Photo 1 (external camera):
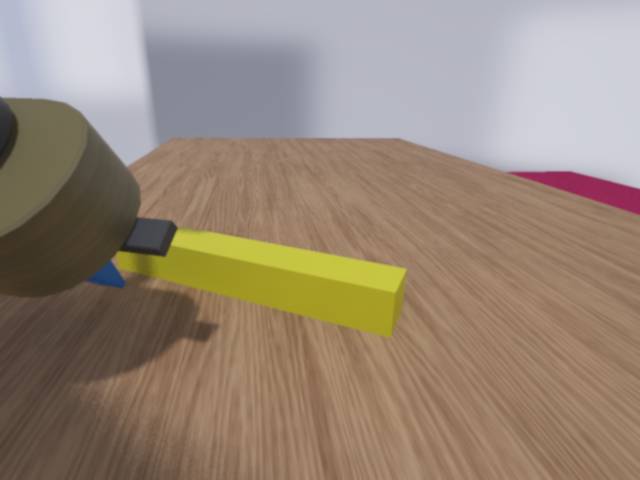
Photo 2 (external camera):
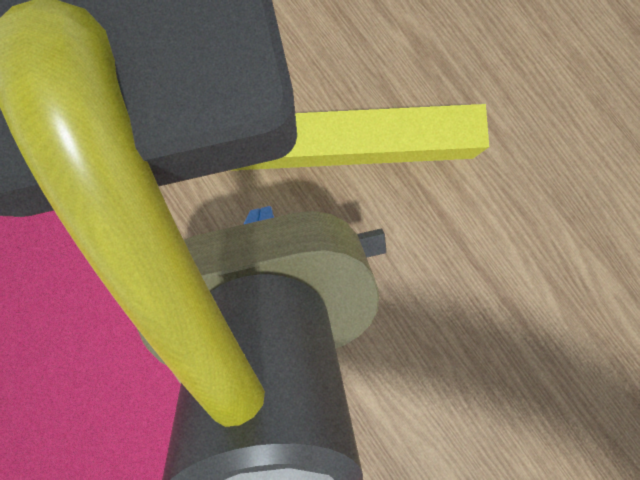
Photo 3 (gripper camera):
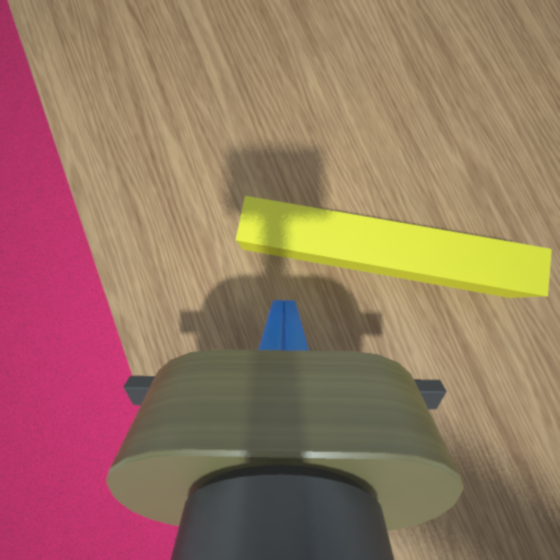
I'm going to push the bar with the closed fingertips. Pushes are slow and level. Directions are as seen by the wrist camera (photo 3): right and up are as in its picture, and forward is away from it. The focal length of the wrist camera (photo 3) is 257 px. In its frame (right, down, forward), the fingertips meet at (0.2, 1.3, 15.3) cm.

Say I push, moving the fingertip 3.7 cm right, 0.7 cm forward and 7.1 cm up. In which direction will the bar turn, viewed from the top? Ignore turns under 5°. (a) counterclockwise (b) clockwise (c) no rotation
b

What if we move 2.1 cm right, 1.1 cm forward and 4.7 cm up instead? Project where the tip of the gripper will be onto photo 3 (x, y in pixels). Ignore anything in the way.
(317, 226)
